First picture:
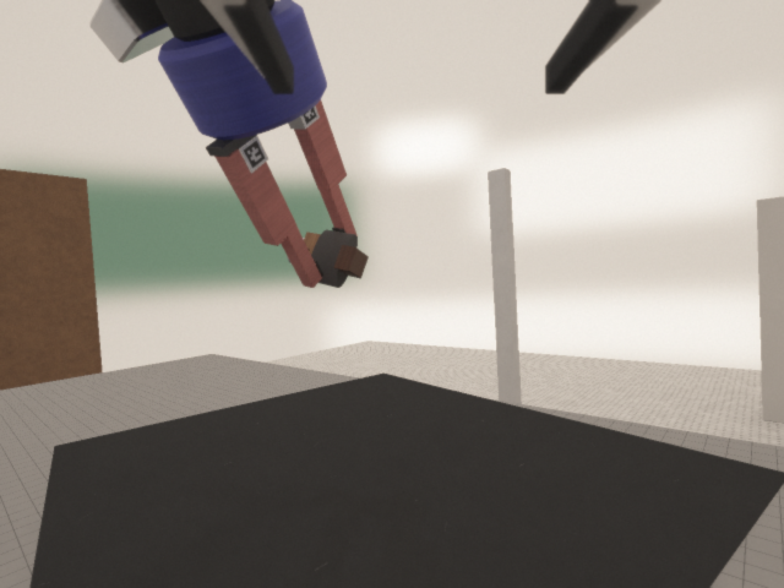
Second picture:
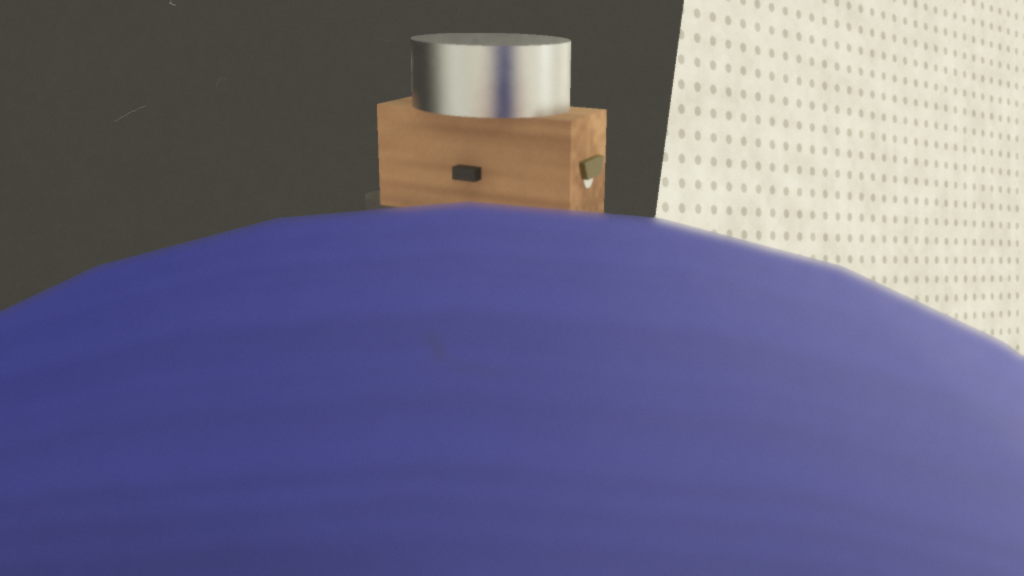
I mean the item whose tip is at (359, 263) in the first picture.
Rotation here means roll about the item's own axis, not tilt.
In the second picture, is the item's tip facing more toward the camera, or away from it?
Away
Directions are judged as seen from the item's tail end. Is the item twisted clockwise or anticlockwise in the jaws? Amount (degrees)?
Clockwise, 28 deg
